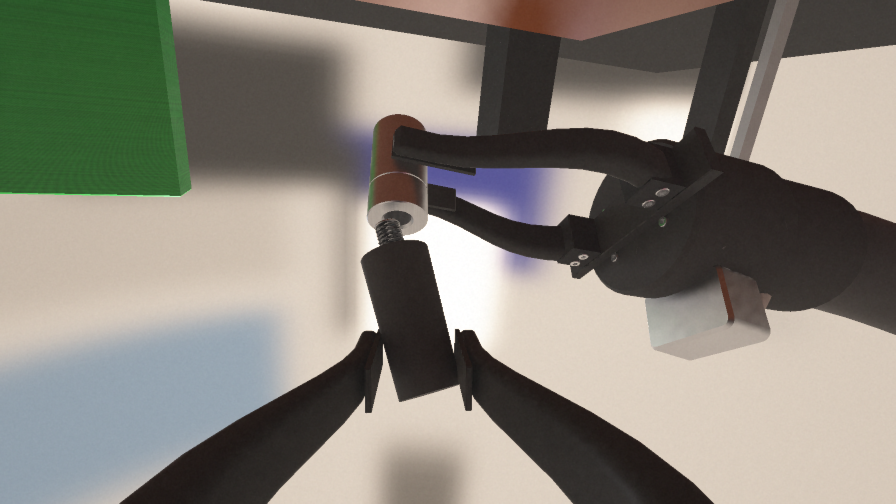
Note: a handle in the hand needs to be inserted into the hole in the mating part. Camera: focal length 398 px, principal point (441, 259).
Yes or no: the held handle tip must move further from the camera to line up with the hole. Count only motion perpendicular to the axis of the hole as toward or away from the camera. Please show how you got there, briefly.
Leading end at (386, 224), hole at (397, 220)
Gap along the axis ≈ 6.0 mm
Pushed straight in, it lands at (387, 211)
Its miss has a component of 8.1 px nearer to the camera
Scale that way ≈ 1.47 px/mm
Offset = 8.1 / 1.47 = 5.5 mm
=> Yes
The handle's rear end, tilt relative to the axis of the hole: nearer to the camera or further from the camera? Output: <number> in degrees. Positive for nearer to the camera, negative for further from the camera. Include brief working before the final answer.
If it were straight, the handle would be seen about 56° from end-on
It's seen about 64° from end-on
Its rear end leans 64 - 56 = 8° further from the camera, so its leading end points nearer to the camera
=> -8
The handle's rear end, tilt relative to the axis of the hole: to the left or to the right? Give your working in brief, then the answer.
Leading end at (386, 224)
50 mm back along its center line: (420, 353)
If it were straight, that would be at (380, 353)
The difference has a component of 40.0 px to the right
At about 3.04 px/mm, that's 40.0 / 3.04 = 13.2 mm
Its rear end leans asin(13.2 / 50) = 15° that way, so its leading end points to the left
=> Right
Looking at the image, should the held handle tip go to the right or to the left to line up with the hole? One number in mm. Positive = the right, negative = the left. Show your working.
Leading end at (386, 224), hole at (397, 220)
Gap along the axis ≈ 6.0 mm
Pushed straight in, it lands at (387, 211)
Its miss has a component of 10.4 px to the left
Scale that way ≈ 2.55 px/mm
Offset = 10.4 / 2.55 = 4.1 mm
=> 4.1
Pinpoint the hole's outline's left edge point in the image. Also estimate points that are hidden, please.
(383, 219)
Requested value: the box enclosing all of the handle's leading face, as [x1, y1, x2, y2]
[374, 218, 399, 230]
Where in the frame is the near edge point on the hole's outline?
(398, 212)
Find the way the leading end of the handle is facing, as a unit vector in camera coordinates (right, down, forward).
[-0.27, -0.91, 0.32]
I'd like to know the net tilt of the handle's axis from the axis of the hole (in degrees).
17°
